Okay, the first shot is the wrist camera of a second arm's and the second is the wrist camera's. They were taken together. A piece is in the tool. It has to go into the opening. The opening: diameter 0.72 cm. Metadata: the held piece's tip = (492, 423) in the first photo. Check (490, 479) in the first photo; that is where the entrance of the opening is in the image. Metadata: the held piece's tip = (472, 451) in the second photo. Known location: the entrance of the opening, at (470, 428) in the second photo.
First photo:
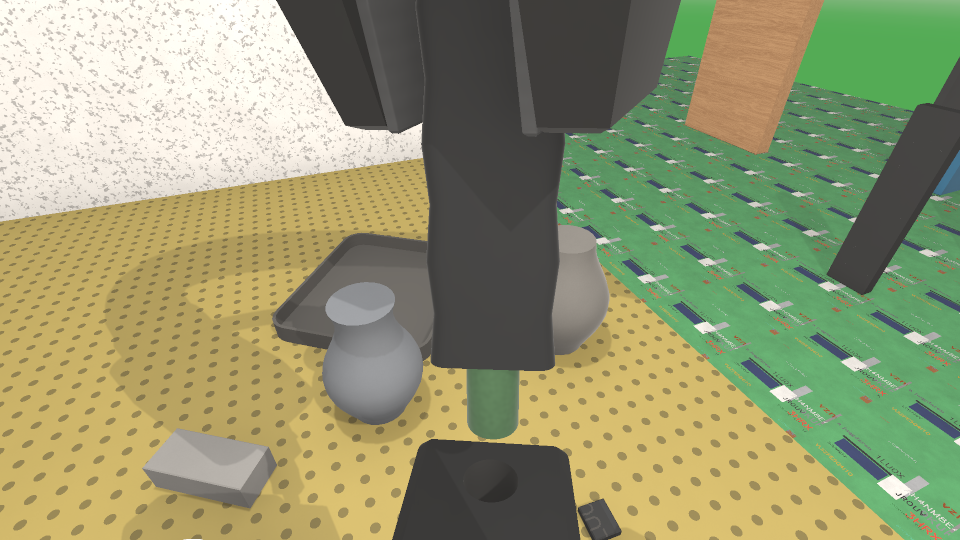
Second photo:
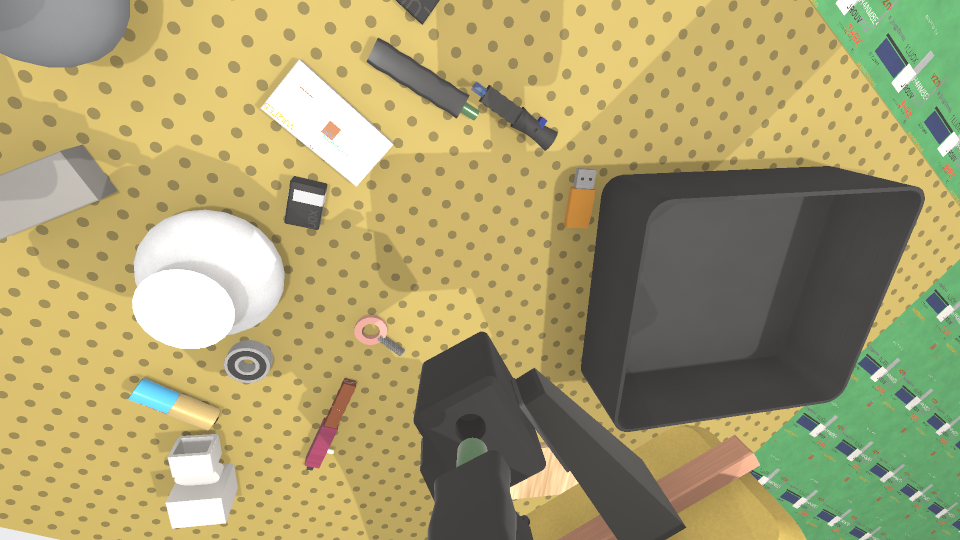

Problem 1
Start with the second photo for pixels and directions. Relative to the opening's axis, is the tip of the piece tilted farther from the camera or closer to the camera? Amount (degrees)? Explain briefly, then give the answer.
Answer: Tip at (472, 451)
20 mm back along its center line: (472, 517)
If it were straight, that would be at (477, 521)
The difference has a component of 4.8 px closer to the camera
At about 5.2 px/mm, that's 4.8 / 5.2 = 0.9 mm
Its tail end leans asin(0.9 / 20) = 3° that way, so its tip points farther from the camera
=> 3° farther
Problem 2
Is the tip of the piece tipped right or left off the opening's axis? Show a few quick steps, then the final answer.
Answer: Tip at (472, 451)
20 mm back along its center line: (472, 517)
If it were straight, that would be at (477, 521)
The difference has a component of 5.0 px left
At about 6.0 px/mm, that's 5.0 / 6.0 = 0.8 mm
Its tail end leans asin(0.8 / 20) = 2° that way, so its tip points right
=> right
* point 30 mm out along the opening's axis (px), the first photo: (494, 263)
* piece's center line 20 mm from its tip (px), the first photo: (493, 269)
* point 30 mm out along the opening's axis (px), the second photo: (477, 526)
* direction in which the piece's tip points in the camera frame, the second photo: [-0.01, -0.16, 0.99]
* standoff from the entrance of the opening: 8.9 mm
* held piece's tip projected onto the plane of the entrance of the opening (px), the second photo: (470, 428)
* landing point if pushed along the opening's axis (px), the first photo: (491, 479)
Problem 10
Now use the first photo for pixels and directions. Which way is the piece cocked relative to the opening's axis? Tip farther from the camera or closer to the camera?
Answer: closer
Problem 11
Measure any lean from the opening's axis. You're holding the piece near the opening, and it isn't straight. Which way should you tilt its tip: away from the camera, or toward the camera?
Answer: away
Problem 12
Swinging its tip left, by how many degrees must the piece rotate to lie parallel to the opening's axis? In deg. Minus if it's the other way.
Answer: 1
